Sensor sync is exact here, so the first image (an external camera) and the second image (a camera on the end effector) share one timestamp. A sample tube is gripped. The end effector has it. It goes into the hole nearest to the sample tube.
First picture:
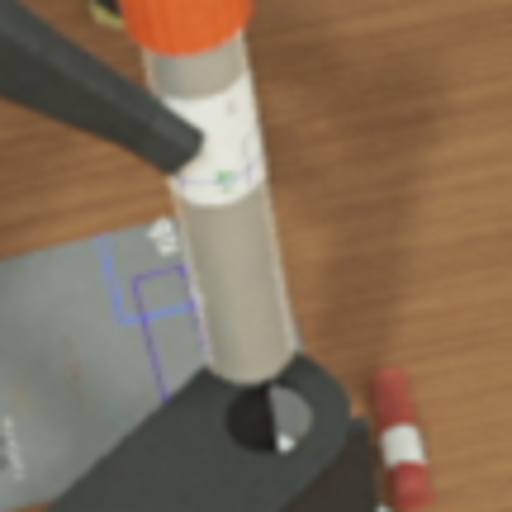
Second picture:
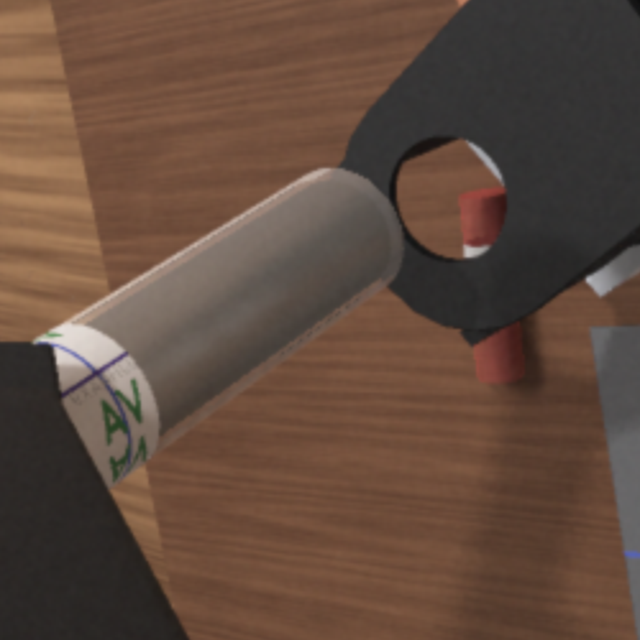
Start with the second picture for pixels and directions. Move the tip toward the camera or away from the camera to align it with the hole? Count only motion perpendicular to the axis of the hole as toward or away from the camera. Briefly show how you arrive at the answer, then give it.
The second picture: tip at (345, 231), hole at (445, 200)
The first picture: tip at (250, 352), hole at (268, 416)
Let g be the gap along the axis, d the offset away from the second picture's camera, and s the offset downward in the second picture
s ≈ -2.0 mm
In the second picture it looks 13.3 mm out along the axis: 0.54 g + 0.84 d + 0.01 s = 13.3
In the first picture it looks -1.2 mm across the axis (right is positive): 0.94 d - 0.34 s = -1.2
Solving: g = 27.8 mm, d = -2.0 mm
Answer: away
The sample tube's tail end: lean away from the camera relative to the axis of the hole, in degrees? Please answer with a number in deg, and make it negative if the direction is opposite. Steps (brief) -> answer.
If it were straight, the sample tube would be seen about 36° from end-on
It's seen about 39° from end-on
Its tail end leans 39 - 36 = 3° away from the camera, so its tip points toward the camera
Answer: +3
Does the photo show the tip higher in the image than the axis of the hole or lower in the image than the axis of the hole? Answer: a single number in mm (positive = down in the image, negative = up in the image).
-2.0
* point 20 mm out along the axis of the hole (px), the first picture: (257, 363)
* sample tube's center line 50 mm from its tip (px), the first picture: (217, 180)
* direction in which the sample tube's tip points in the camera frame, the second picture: [0.70, -0.46, 0.55]
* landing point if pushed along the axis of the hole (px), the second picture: (451, 182)
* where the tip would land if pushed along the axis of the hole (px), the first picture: (264, 426)
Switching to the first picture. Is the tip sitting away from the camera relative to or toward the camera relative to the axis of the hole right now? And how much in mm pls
toward, 2.6 mm
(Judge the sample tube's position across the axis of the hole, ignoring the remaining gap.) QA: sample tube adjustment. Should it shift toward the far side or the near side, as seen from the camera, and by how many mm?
Far side, 2.6 mm
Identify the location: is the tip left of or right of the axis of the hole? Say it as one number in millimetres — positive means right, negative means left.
-1.2
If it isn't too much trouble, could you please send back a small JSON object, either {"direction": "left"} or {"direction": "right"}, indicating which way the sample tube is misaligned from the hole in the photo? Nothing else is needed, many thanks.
{"direction": "left"}
